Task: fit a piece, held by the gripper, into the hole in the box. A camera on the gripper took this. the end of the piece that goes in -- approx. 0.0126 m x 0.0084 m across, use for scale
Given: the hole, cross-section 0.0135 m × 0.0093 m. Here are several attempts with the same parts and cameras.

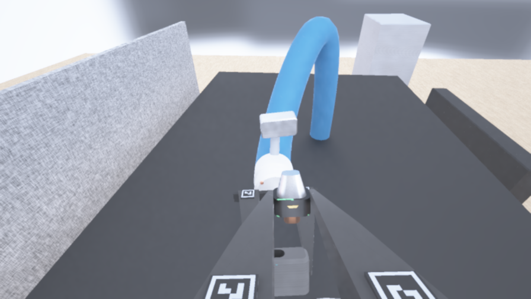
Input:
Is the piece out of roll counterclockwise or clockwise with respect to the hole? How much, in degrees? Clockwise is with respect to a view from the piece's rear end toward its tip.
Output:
Clockwise, 2°
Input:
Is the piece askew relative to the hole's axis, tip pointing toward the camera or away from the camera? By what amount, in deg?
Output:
0°
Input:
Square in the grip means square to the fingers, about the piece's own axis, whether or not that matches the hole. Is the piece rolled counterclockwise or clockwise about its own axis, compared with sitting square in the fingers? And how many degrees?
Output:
0°
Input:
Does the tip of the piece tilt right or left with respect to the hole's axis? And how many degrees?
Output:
0°
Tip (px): [292, 220]
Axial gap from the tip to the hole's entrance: 26.9 mm

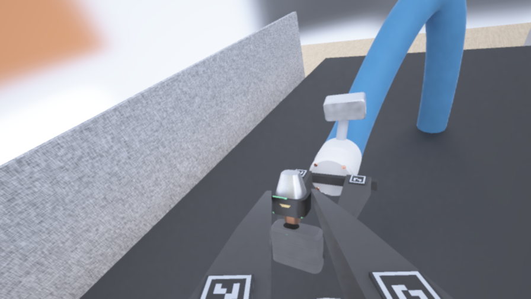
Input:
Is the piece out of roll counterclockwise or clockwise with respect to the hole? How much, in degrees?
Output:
Counterclockwise, 2°
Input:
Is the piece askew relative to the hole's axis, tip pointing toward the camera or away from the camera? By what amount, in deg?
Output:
Toward, 2°
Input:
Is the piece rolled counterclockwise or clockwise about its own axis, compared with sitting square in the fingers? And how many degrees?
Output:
Clockwise, 25°
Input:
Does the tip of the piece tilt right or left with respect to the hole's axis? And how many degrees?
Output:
Left, 1°
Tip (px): [292, 220]
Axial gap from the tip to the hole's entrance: 9.9 mm

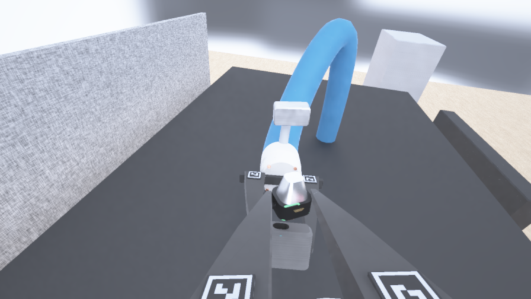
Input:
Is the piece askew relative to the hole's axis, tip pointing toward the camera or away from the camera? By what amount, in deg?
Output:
Away, 18°
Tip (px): [289, 216]
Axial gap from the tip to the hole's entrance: 8.5 mm

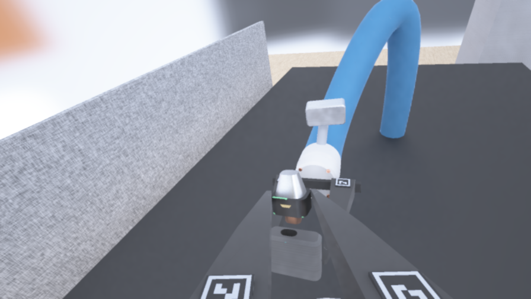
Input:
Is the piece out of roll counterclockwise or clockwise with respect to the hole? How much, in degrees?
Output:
Clockwise, 6°
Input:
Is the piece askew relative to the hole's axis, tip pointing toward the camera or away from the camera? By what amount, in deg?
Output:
Toward, 1°
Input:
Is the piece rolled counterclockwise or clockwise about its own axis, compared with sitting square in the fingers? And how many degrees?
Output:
Clockwise, 24°
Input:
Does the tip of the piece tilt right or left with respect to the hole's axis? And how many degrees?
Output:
Right, 3°
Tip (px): [293, 220]
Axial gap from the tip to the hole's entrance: 10.9 mm

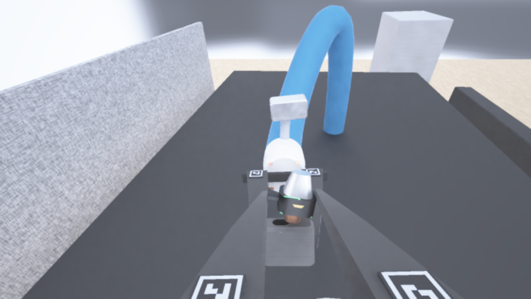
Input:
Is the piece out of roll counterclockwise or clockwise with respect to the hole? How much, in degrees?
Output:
Counterclockwise, 2°
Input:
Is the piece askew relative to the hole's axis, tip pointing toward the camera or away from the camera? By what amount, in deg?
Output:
0°
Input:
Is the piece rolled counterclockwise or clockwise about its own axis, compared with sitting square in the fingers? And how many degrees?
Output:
0°
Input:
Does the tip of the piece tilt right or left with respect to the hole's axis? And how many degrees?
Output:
Left, 12°
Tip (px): [292, 220]
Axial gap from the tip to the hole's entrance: 1.4 mm

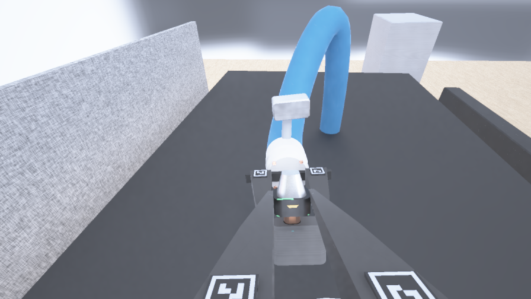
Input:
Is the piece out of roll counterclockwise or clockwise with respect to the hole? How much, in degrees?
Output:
0°
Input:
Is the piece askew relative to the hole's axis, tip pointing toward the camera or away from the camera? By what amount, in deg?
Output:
0°
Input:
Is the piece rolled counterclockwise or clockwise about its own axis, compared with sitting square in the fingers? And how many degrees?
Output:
0°
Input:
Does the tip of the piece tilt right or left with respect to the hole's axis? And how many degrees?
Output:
0°
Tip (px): [292, 220]
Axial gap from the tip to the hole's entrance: 0.1 mm
